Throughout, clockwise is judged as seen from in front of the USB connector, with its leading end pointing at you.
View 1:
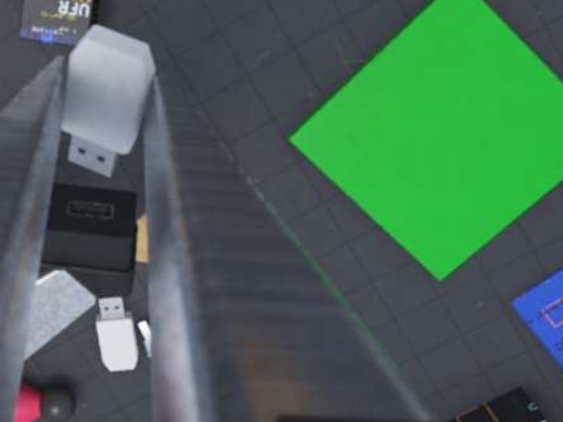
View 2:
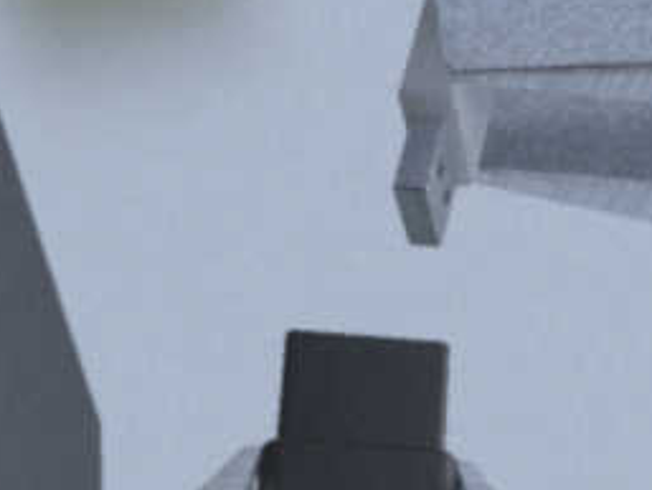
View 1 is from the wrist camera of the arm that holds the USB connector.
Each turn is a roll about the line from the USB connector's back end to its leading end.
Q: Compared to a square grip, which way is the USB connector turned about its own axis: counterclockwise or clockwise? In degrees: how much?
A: counterclockwise, 19°
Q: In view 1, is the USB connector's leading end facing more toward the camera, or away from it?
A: away
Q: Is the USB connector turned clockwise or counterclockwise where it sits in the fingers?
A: counterclockwise
